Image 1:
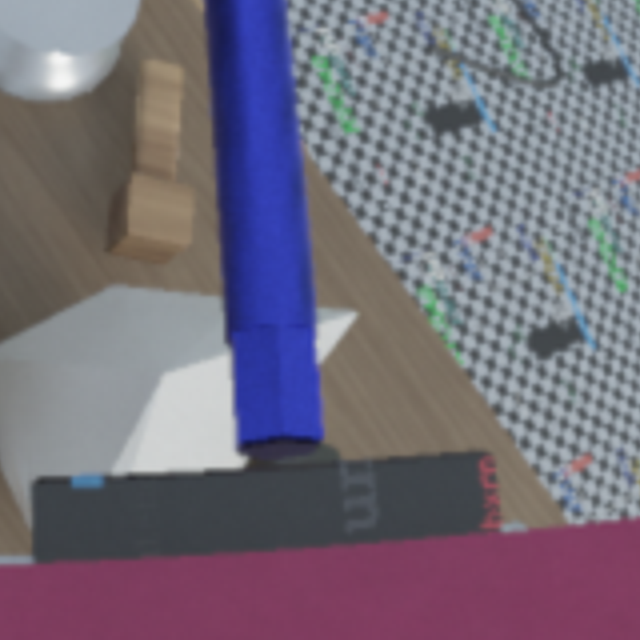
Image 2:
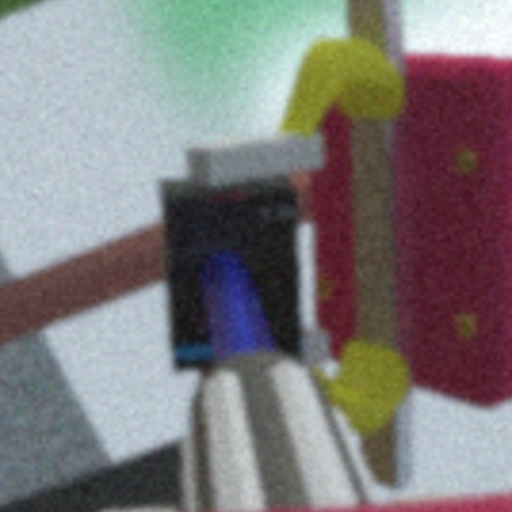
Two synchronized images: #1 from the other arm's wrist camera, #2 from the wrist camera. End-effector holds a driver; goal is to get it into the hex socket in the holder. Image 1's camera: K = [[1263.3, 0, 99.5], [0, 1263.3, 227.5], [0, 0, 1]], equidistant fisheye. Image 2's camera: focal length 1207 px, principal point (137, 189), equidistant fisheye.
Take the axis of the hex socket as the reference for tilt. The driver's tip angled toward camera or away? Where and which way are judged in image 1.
toward
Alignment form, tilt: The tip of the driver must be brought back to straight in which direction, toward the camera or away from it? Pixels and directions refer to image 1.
The tip must be brought back 2° away from the camera.
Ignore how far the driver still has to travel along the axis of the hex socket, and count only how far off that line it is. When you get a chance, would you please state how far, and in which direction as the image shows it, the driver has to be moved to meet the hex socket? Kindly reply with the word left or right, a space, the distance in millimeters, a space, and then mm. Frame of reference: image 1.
left 3.7 mm
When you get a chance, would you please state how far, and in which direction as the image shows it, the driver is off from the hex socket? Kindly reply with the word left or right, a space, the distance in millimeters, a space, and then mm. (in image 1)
right 3.7 mm
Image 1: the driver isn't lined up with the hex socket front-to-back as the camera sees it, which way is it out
forward, toward the camera
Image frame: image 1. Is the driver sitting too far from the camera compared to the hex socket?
No
